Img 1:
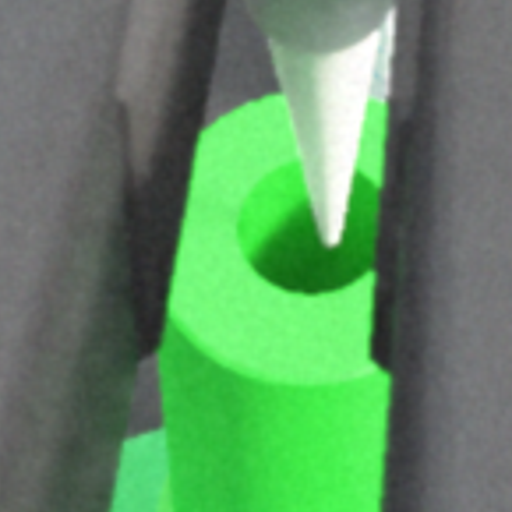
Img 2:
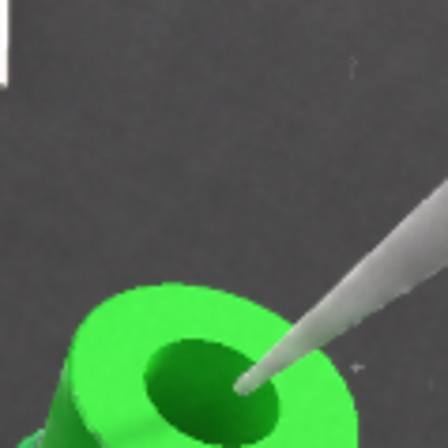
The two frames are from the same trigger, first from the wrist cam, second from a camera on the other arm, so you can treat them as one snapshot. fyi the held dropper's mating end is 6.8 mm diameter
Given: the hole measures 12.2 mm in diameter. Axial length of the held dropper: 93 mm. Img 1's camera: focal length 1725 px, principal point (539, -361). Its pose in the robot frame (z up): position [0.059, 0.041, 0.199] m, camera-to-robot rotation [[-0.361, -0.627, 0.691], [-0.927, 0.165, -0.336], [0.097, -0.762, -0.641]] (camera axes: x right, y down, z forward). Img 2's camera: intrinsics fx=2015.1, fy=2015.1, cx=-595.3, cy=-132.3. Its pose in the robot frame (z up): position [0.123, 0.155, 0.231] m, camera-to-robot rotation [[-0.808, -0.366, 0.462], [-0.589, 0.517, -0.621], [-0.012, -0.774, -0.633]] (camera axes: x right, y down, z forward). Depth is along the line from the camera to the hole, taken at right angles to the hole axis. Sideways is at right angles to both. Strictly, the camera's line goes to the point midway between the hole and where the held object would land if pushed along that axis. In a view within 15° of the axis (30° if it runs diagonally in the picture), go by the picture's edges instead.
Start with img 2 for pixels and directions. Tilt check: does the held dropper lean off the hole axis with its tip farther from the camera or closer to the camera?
Farther

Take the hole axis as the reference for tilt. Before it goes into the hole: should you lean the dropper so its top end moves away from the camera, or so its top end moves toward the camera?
away

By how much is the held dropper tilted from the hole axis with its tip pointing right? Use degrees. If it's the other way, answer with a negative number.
-16

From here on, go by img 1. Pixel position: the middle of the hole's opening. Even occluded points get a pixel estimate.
(314, 224)

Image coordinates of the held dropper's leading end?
(329, 236)

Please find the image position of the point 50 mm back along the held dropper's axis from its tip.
(322, 4)

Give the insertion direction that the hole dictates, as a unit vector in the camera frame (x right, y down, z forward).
[-0.10, 0.76, 0.64]

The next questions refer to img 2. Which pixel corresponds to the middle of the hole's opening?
(211, 391)

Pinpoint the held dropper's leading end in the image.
(241, 389)

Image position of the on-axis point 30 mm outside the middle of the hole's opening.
(297, 173)

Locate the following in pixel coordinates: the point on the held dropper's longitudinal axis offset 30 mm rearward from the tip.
(419, 247)

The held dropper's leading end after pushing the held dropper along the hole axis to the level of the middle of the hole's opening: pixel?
(237, 398)

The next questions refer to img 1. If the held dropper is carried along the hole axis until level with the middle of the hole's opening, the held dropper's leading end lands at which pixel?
(329, 246)
